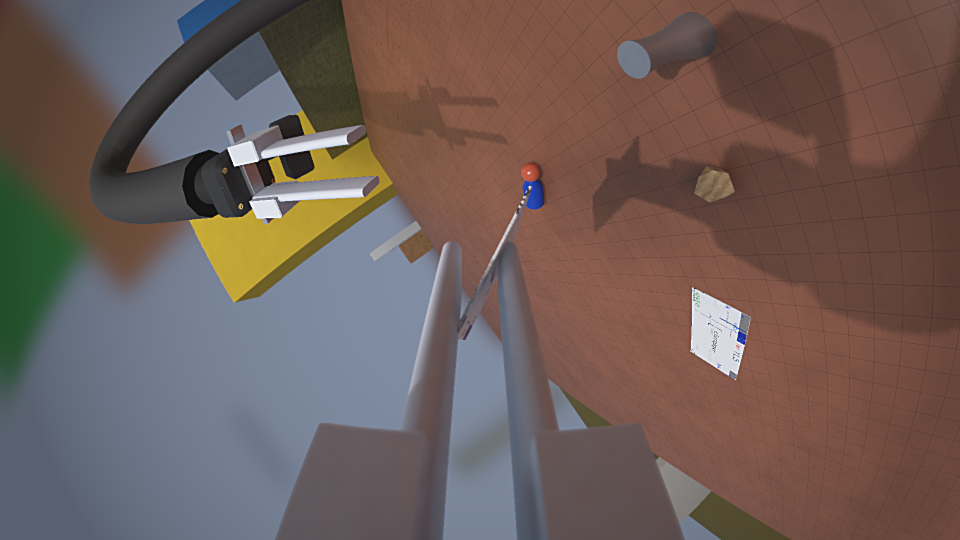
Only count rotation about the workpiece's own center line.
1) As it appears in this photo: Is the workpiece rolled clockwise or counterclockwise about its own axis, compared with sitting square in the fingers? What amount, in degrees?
clockwise, 27 degrees

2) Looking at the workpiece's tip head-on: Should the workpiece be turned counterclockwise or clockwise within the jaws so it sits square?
clockwise
